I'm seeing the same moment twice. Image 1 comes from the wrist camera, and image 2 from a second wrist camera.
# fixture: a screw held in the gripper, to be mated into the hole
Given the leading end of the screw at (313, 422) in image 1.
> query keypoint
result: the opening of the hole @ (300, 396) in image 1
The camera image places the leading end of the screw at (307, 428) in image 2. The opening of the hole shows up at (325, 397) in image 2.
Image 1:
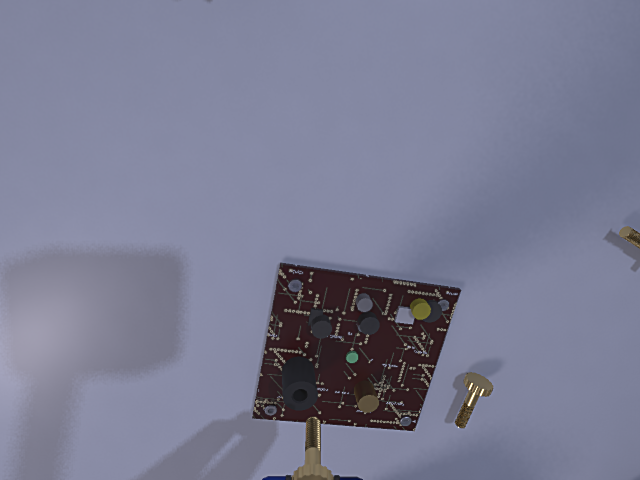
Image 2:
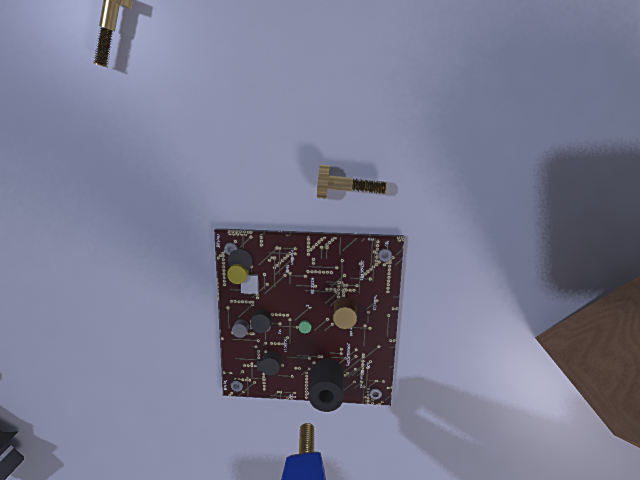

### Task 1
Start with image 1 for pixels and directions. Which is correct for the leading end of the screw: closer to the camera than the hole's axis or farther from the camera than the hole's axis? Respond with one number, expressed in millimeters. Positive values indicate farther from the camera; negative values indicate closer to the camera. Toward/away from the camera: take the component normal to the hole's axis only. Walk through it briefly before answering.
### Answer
Image 1: tip at (313, 422), hole at (300, 396)
Image 2: tip at (307, 428), hole at (325, 397)
Let g be the gap along the axis, d the offset away from image 1's camera, and s the offset to the right in image 1
s ≈ 2.7 mm
In image 1 it looks 6.8 mm out along the axis: 0.64 g + 0.77 d - 0.01 s = 6.8
In image 2 it looks 8.0 mm out along the axis: 0.6 g - 0.25 d - 0.76 s = 8.0
Solving: g = 15.2 mm, d = -3.8 mm
So: -3.8
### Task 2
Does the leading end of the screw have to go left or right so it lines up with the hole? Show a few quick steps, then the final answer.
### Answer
Tip at (313, 422), hole at (300, 396)
Gap along the axis ≈ 15.2 mm
Pushed straight in, it lands at (308, 384)
Its miss has a component of 9.1 px right
Scale that way ≈ 3.36 px/mm
Offset = 9.1 / 3.36 = 2.7 mm
So: Left
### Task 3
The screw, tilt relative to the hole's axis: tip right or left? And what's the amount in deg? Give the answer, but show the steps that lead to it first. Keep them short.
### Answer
Tip at (313, 422)
10 mm back along its center line: (312, 454)
If it were straight, that would be at (317, 453)
The difference has a component of 4.6 px left
At about 4.16 px/mm, that's 4.6 / 4.16 = 1.1 mm
Its back end leans asin(1.1 / 10) = 6° that way, so its tip points right
So: 6 degrees right
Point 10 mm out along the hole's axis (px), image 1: (303, 420)
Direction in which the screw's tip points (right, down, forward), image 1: [0.00, -0.37, 0.93]
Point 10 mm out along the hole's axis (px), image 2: (324, 420)
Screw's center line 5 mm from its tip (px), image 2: (306, 443)
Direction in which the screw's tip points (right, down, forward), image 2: [0.00, -0.37, 0.93]
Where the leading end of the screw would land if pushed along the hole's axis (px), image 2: (311, 391)
